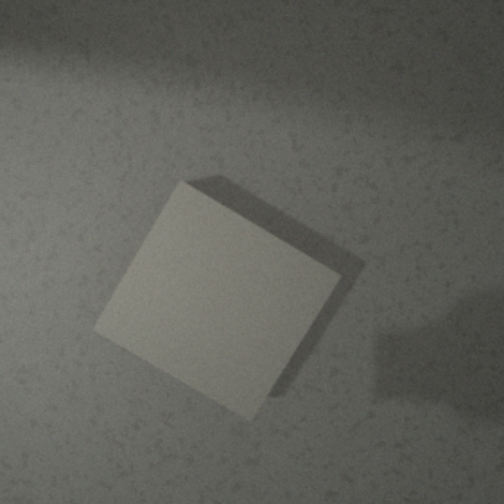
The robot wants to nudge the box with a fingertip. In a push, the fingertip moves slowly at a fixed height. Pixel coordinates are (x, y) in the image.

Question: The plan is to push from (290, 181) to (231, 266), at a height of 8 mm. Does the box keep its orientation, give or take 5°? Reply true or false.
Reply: true
